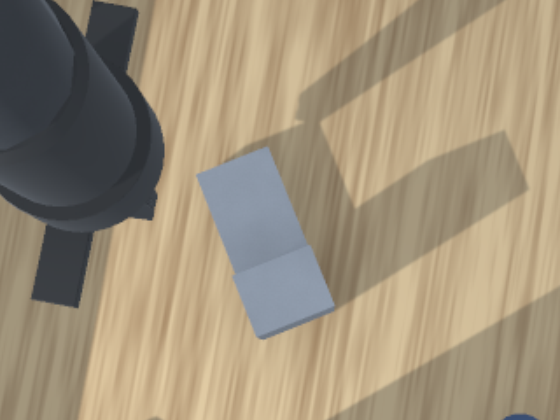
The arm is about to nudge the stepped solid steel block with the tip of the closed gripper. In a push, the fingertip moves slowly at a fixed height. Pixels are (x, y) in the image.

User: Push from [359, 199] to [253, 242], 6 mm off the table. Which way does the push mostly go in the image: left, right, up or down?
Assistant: left

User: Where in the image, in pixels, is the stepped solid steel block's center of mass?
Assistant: [274, 266]

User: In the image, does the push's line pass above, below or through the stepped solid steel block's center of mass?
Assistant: Above it

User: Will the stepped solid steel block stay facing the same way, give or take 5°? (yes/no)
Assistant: no
